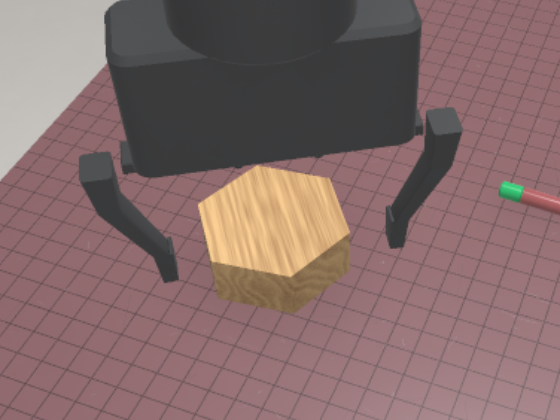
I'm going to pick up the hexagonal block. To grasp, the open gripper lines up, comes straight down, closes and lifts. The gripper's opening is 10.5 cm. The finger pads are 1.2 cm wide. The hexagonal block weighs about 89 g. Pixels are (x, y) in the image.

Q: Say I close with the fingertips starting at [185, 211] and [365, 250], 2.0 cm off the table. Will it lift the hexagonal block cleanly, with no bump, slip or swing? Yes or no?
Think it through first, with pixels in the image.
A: Way in: clear.
The fingers overlap it by 1.1 cm from their tips.
Width at the pads: 8.5 cm
Once gripped, the pads press on it head-on.
Weight: about 89 g
Center of mass: [274, 237], 0.1 cm horizontally from the middle of where it's gripped
The pads can hold that.
Answer: Yes
